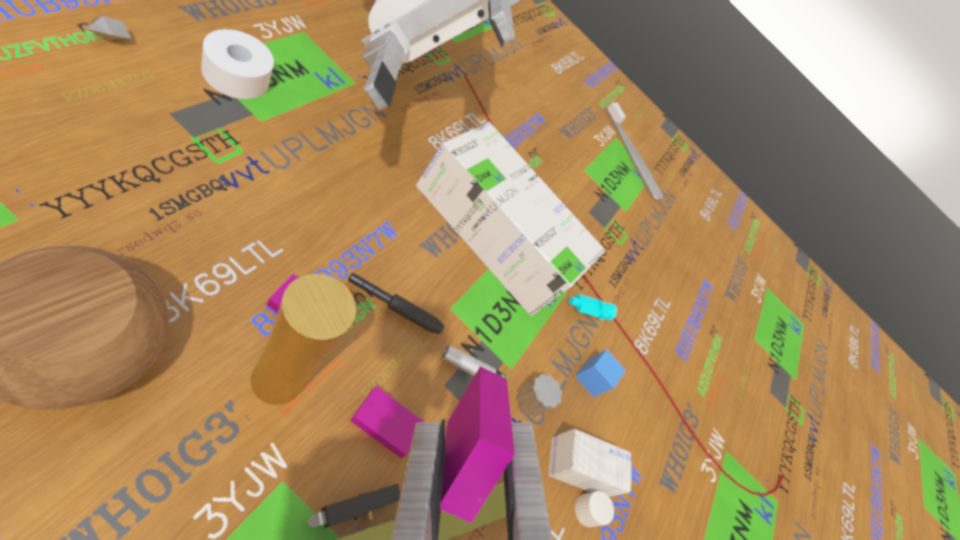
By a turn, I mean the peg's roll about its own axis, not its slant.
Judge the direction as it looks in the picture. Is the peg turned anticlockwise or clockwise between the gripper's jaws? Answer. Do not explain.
Clockwise
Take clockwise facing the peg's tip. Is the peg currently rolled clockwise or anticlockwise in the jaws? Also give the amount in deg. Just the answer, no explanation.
Anticlockwise, 28 degrees
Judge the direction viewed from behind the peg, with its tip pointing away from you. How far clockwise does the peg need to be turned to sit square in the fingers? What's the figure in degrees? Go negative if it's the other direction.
-28
